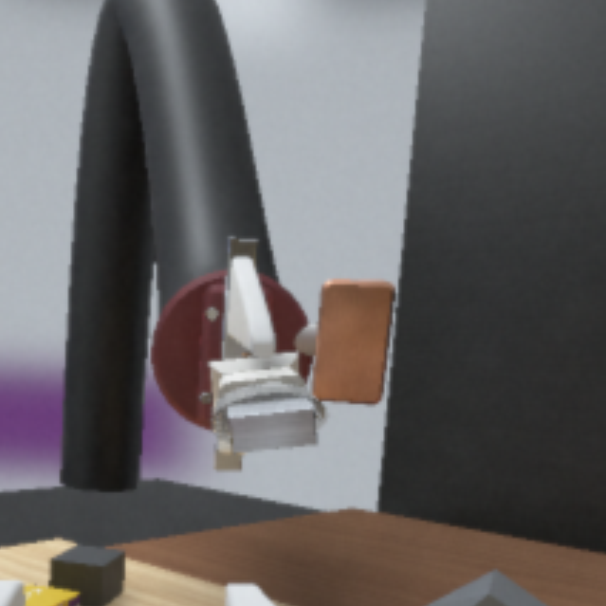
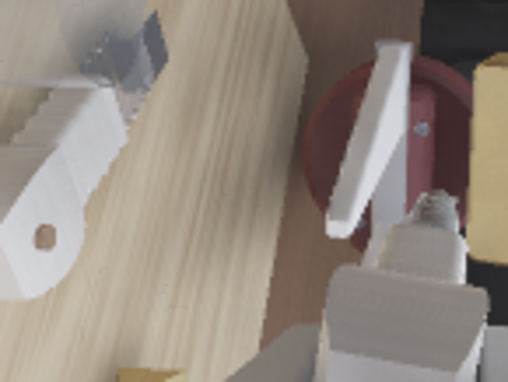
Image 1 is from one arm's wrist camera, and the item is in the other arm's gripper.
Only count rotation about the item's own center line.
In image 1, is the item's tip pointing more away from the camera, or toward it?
toward

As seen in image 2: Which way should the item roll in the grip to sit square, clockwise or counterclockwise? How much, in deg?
9.6° counterclockwise

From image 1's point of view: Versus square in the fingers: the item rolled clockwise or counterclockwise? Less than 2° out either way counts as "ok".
counterclockwise

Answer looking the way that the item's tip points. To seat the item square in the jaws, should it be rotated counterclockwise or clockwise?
counterclockwise

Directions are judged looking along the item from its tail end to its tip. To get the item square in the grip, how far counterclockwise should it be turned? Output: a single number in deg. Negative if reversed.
9.6
